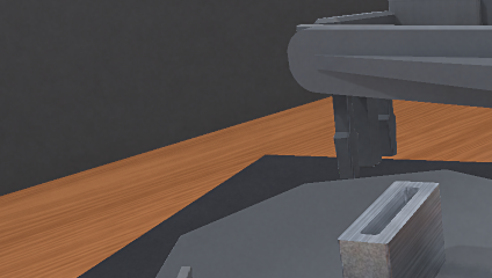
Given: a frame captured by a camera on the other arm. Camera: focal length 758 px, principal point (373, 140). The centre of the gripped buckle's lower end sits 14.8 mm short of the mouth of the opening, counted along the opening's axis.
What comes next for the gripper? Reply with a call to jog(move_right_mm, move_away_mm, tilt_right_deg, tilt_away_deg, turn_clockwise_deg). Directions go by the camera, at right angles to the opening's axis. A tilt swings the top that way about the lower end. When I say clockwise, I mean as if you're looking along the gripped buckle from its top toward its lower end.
jog(4.3, 5.3, -2, -7, 0)
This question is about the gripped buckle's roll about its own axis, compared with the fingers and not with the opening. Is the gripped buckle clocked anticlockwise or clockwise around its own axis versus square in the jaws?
anticlockwise
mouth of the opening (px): (391, 209)
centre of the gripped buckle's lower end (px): (370, 165)
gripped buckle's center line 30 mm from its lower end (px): (359, 45)
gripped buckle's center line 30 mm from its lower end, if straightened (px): (356, 47)
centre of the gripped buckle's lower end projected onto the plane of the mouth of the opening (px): (376, 219)
